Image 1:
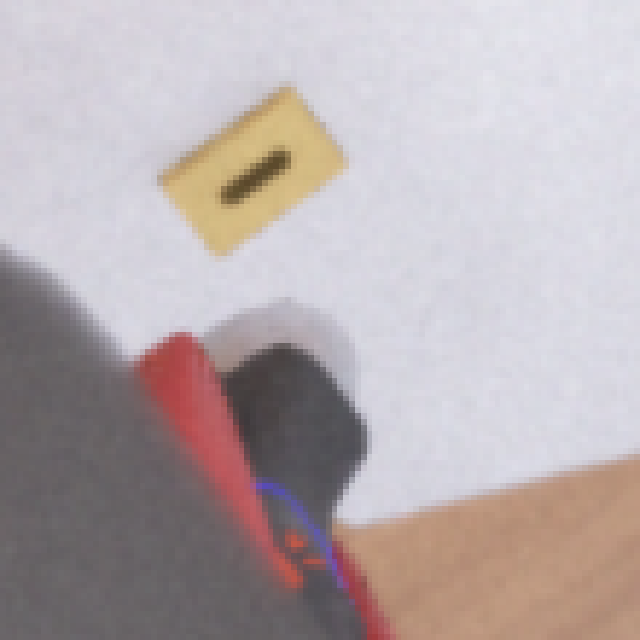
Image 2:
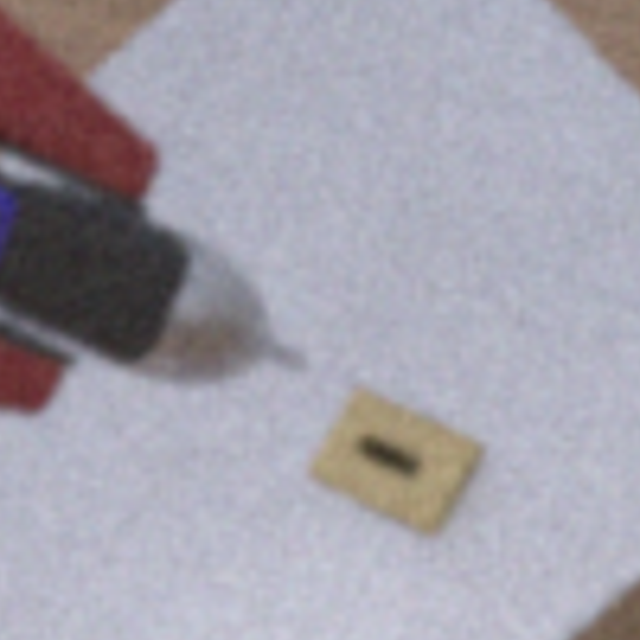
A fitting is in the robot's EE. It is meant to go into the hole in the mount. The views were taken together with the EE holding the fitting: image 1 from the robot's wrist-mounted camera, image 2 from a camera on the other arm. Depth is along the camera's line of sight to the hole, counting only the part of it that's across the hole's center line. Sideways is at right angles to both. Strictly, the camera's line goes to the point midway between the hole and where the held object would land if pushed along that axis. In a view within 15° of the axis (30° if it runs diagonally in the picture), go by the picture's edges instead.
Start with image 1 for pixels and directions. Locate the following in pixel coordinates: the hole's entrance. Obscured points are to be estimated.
[255, 177]
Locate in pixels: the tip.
[260, 317]
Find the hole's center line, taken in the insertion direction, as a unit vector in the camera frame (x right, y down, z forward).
[-0.09, -0.22, 0.97]
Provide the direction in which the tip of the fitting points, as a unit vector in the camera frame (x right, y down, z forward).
[0.09, -0.11, 0.99]
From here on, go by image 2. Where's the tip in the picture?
[282, 355]
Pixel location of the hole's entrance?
[389, 455]
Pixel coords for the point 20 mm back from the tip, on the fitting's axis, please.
[123, 287]
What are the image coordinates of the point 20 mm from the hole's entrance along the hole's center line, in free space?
[259, 345]
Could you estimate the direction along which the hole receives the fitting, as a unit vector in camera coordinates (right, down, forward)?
[0.46, 0.45, 0.76]
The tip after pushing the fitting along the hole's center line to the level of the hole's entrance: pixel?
[415, 469]
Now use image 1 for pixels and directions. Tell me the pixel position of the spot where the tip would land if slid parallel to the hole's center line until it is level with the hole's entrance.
[225, 198]
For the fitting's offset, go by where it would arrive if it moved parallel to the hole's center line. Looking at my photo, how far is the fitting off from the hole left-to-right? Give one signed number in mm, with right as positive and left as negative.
-3 mm
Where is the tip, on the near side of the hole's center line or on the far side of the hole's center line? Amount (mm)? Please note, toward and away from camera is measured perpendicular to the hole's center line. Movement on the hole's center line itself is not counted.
1 mm to the far side
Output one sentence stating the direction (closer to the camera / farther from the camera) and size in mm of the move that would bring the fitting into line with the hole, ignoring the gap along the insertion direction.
Move it 1 mm closer to the camera.
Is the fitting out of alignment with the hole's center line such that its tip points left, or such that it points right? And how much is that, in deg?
8° right
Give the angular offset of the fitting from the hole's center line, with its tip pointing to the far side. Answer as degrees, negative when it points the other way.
9
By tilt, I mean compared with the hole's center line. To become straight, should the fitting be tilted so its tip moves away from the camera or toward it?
It should be tilted so its tip moves toward the camera.
